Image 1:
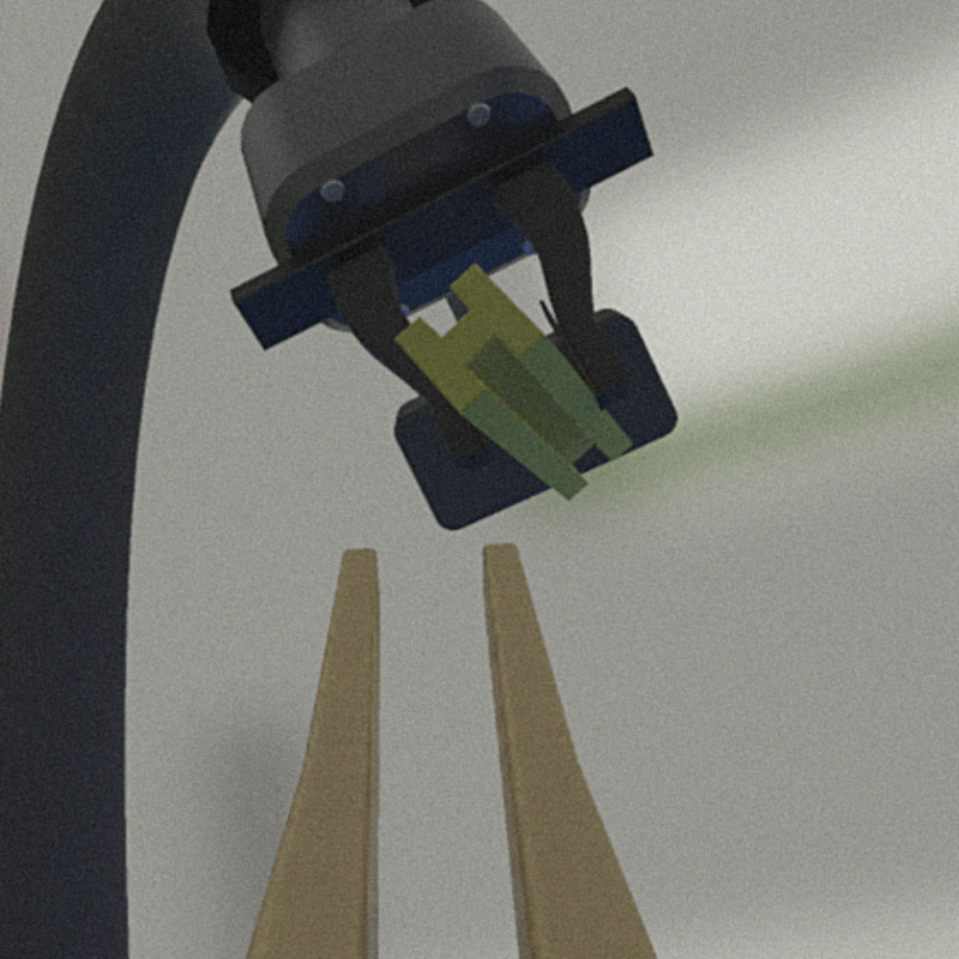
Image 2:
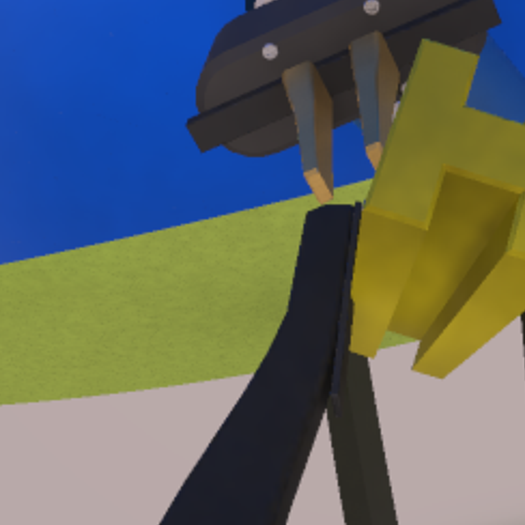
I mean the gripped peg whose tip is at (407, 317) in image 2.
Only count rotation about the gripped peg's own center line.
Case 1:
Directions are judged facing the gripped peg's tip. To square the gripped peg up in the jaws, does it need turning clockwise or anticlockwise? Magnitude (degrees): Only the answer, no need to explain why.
Clockwise, 15°
